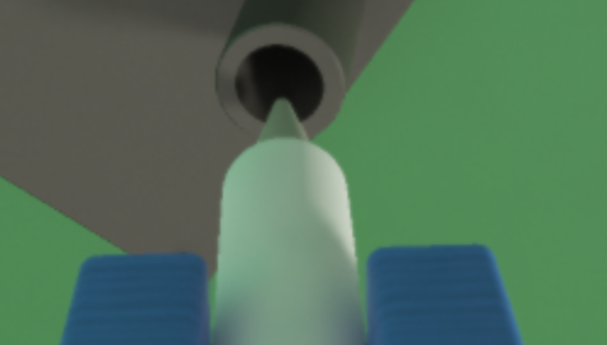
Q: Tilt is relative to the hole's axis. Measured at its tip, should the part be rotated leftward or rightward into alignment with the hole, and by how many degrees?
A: Rightward, 7°
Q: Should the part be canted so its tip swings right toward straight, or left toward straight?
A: Right
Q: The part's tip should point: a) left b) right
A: b
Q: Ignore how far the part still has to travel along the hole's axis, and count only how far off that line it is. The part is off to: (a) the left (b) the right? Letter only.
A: b
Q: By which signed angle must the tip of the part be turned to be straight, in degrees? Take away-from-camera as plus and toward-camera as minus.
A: -7°
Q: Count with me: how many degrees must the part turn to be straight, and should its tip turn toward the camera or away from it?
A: 7 degrees, toward the camera.
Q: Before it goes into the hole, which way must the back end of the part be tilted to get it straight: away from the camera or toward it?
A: The back end must be tilted 7° away from the camera.
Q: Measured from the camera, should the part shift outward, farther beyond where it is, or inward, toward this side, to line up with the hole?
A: Inward
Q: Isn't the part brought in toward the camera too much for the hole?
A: No
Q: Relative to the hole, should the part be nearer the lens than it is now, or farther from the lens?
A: Nearer
